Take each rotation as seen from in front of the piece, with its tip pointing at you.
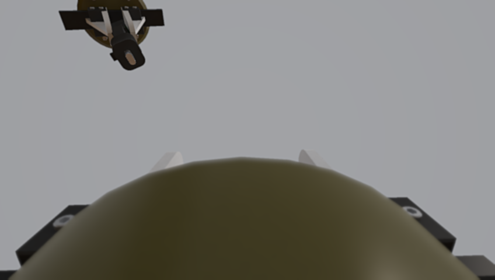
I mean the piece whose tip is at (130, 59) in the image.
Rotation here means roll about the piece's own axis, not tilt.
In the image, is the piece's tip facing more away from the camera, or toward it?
Toward

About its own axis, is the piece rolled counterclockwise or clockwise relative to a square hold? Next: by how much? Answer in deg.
Counterclockwise, 18°
